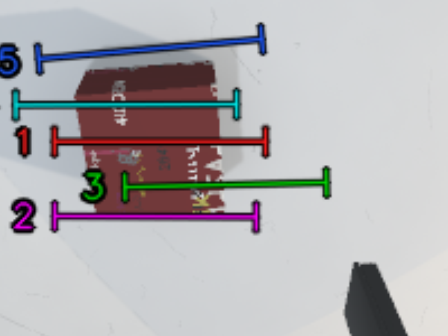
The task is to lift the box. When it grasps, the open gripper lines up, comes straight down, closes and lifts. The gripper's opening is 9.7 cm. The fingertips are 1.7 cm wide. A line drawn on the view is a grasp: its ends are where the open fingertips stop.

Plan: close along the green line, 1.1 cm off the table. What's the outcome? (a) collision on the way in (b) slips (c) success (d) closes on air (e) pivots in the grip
a
